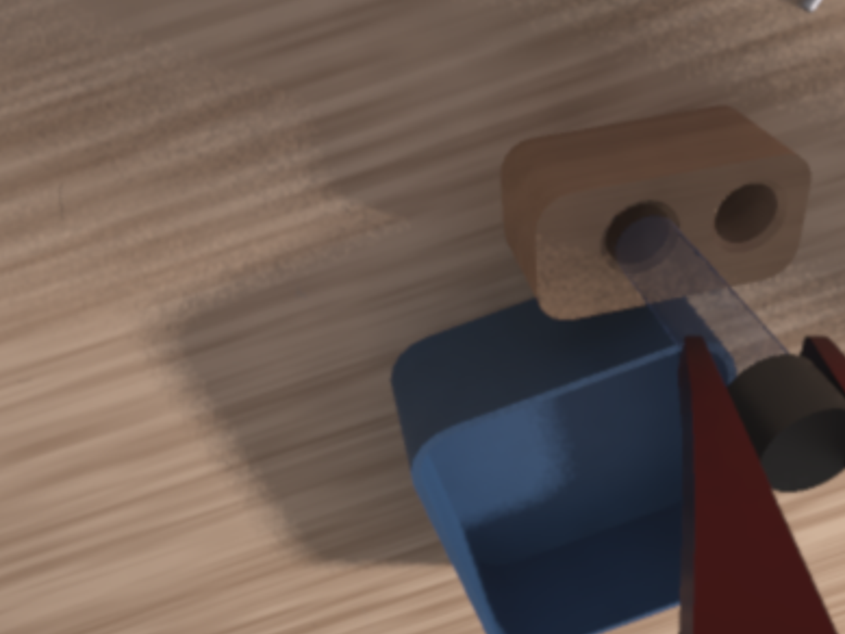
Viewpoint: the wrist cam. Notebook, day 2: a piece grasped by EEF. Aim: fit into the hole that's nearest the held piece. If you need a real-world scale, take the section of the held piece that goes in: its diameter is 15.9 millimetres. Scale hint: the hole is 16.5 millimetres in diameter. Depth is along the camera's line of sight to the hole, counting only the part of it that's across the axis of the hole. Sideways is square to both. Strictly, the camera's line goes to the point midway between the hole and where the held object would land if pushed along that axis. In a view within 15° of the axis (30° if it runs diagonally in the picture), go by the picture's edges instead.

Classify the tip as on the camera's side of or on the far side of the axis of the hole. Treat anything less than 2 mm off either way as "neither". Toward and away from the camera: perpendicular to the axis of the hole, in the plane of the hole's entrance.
neither
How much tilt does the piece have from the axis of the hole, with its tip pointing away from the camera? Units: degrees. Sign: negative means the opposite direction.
0
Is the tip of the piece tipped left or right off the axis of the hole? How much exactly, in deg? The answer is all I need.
0°
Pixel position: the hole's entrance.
[640, 238]
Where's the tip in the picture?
[645, 244]
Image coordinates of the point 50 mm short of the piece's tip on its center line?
[749, 372]
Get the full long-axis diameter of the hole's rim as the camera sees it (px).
70 px
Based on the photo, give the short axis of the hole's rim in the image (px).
54 px
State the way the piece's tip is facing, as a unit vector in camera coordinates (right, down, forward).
[-0.21, -0.57, 0.80]
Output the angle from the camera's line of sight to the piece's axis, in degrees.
38°
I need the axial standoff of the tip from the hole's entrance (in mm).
3.3 mm
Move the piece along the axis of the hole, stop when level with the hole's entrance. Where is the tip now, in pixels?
[640, 237]
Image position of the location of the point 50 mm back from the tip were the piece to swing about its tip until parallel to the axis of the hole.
[749, 372]
